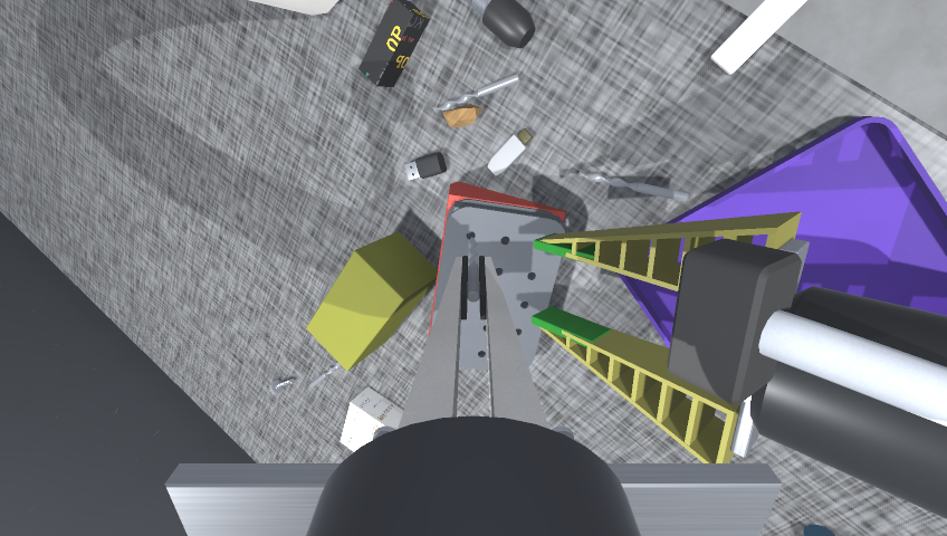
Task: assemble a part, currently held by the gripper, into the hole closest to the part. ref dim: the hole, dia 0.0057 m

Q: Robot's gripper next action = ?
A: Move the part 1.3 mm to the left and 6.6 mm further from the camera. Then slide it straight in.
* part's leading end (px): (473, 241)
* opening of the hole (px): (470, 235)
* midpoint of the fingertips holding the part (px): (473, 267)
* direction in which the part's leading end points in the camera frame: [0.00, -0.43, 0.90]
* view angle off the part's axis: 21.8 degrees
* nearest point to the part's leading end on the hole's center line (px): (471, 252)
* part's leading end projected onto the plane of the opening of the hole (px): (472, 225)
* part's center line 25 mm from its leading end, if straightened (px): (474, 259)
